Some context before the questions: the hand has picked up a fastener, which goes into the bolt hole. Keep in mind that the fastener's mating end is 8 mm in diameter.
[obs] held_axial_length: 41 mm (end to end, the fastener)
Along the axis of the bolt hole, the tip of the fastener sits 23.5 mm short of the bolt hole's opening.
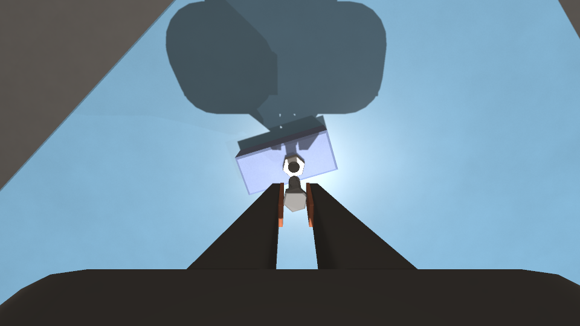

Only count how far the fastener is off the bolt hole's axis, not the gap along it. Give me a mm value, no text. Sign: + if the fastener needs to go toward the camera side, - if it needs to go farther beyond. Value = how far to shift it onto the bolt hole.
3
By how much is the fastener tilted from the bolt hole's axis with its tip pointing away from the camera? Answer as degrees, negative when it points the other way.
4.6
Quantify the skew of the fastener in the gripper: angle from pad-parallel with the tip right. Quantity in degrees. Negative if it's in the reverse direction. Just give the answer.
0.0
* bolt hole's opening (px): [293, 167]
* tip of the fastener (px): [294, 181]
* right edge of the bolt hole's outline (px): [299, 166]
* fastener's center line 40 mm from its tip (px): [295, 200]
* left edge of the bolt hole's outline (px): [287, 167]
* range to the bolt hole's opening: 21.8 cm
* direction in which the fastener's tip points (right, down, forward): [0.00, -0.20, 0.98]
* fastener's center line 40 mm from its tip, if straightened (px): [295, 205]
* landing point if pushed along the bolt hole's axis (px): [293, 170]
